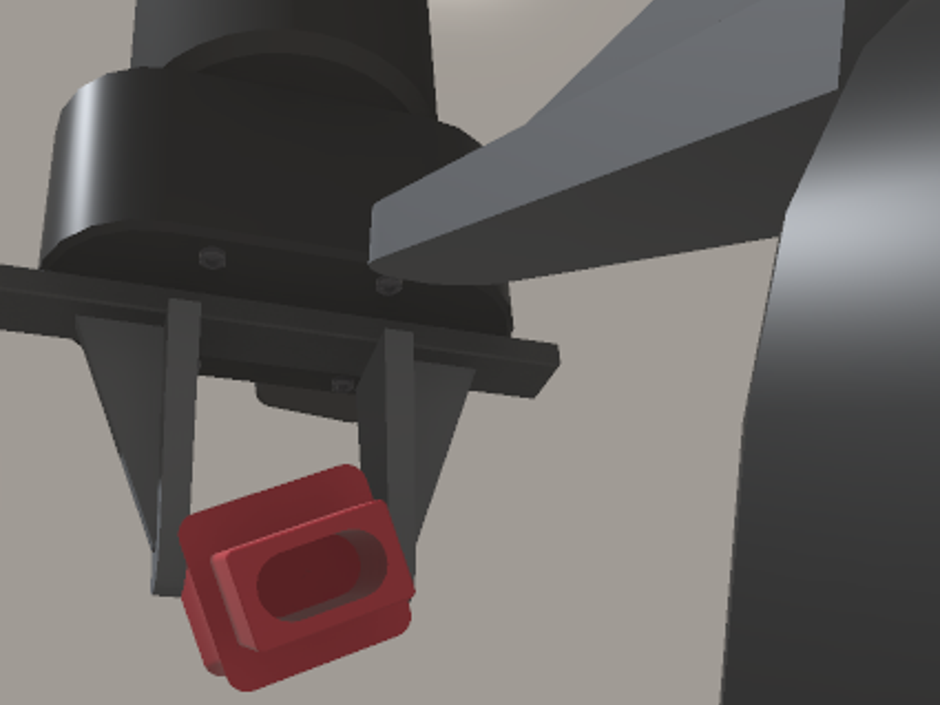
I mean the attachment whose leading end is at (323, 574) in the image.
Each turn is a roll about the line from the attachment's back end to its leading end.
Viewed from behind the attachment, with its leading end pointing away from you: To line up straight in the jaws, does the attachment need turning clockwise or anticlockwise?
Anticlockwise

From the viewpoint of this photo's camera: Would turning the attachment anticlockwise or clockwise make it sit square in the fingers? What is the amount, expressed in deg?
Clockwise, 24 degrees

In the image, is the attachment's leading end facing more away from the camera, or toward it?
Toward
